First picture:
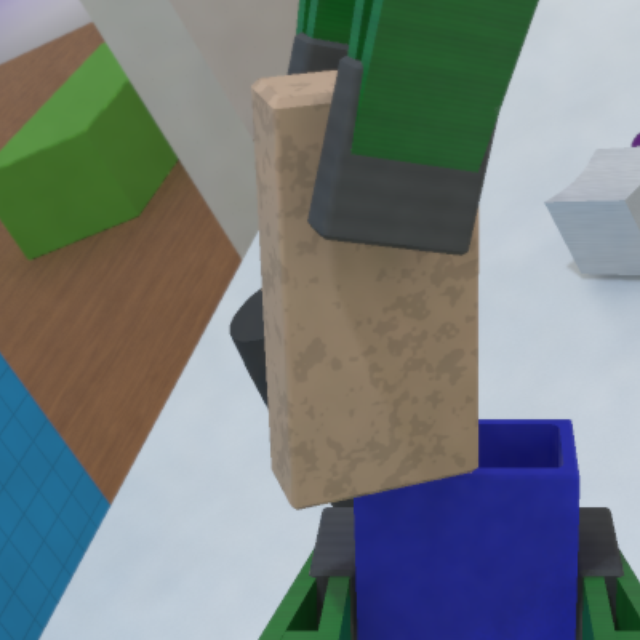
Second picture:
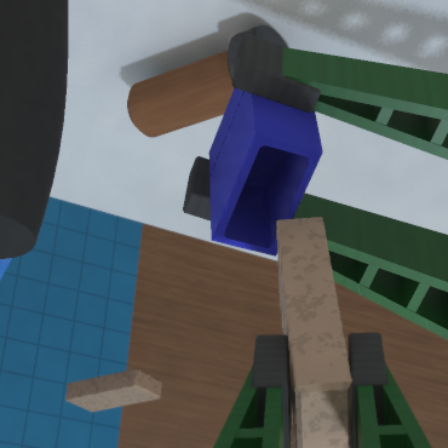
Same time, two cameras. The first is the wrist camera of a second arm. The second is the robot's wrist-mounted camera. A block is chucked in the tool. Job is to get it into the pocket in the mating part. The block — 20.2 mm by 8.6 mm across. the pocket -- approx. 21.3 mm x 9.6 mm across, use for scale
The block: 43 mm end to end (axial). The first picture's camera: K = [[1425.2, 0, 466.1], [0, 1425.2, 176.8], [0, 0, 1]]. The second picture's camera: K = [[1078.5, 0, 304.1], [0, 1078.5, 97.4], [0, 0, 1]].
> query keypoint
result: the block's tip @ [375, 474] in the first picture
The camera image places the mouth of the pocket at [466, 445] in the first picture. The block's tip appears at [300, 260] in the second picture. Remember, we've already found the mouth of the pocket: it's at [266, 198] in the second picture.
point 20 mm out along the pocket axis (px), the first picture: [466, 281]
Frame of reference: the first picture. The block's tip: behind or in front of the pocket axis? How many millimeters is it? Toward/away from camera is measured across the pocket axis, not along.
in front, 10 mm
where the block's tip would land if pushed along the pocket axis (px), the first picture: [375, 495]
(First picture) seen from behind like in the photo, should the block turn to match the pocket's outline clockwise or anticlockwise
clockwise
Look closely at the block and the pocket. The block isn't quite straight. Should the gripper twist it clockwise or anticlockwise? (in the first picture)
clockwise
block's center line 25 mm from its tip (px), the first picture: [369, 253]
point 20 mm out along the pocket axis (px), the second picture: [273, 267]
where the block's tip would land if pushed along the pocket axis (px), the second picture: [299, 251]
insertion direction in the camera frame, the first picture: [0.00, 0.94, 0.34]
